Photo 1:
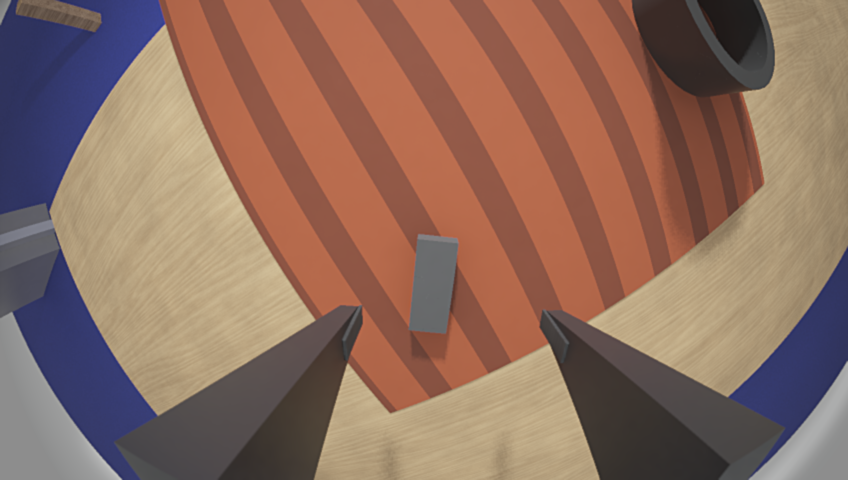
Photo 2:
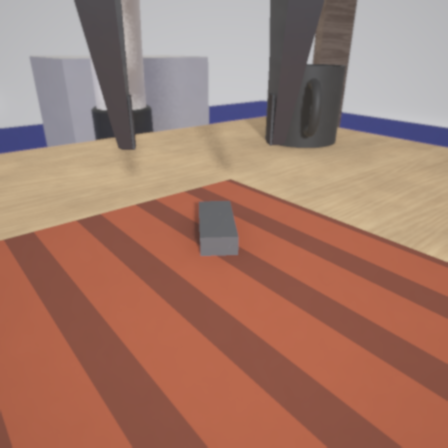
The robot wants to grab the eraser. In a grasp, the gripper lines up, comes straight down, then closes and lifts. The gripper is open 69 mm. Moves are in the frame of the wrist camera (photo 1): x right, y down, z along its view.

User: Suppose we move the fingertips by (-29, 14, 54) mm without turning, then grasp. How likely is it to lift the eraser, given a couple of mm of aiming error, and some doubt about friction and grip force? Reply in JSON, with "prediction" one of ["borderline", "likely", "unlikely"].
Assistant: {"prediction": "borderline"}
